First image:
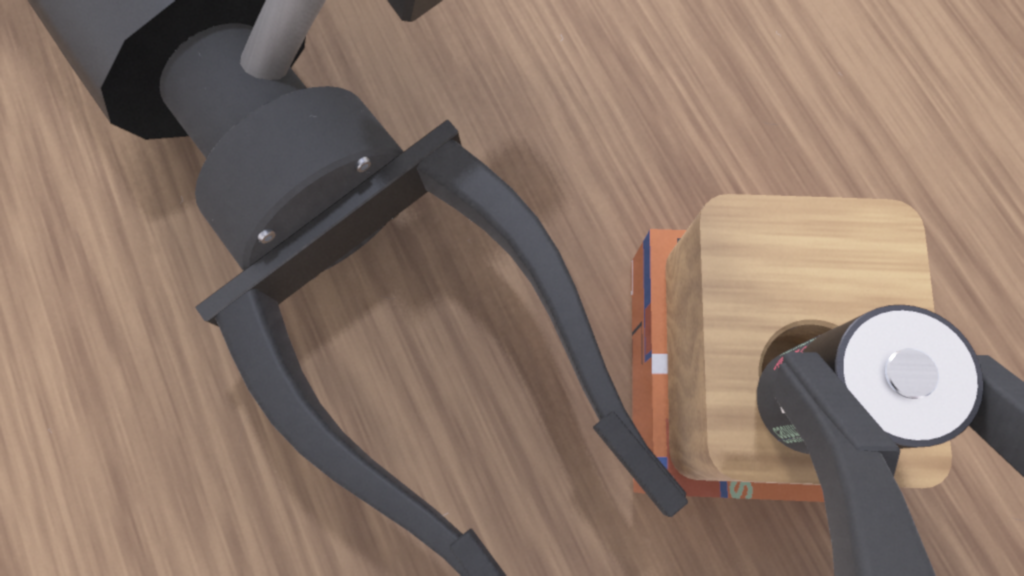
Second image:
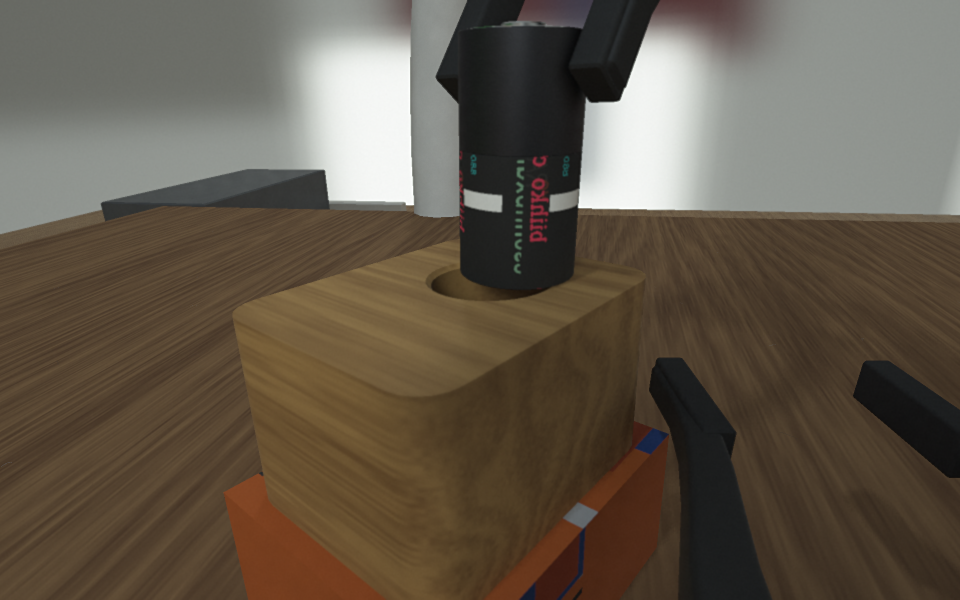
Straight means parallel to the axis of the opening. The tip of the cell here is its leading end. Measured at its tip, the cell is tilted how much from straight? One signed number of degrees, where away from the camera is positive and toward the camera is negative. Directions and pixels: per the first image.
+2°
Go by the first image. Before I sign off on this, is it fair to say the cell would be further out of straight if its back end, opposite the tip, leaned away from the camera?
No
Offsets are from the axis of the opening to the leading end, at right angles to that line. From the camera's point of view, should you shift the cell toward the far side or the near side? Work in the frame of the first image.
The far side
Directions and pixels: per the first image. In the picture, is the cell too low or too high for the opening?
It's too low in the picture.
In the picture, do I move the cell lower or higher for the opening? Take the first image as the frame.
Move it higher in the picture.
